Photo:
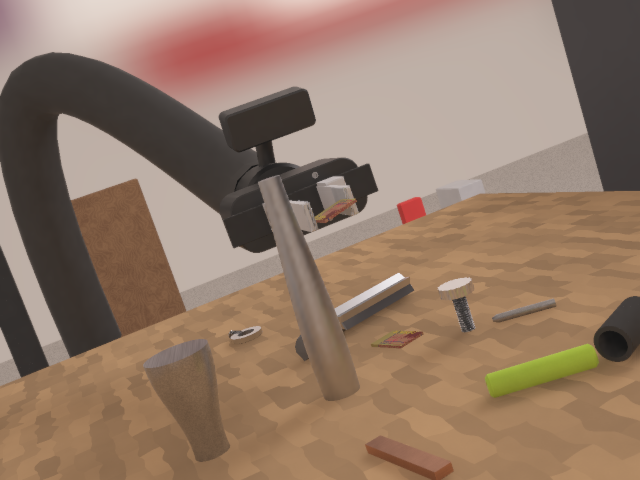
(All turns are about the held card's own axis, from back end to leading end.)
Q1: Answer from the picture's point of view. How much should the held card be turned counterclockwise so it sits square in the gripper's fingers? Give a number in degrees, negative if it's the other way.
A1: -12

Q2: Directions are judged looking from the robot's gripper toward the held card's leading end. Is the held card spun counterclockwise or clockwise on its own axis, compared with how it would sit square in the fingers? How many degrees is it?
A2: Clockwise, 12 degrees

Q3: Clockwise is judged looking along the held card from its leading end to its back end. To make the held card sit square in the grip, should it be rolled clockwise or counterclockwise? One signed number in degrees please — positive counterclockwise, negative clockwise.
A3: -12
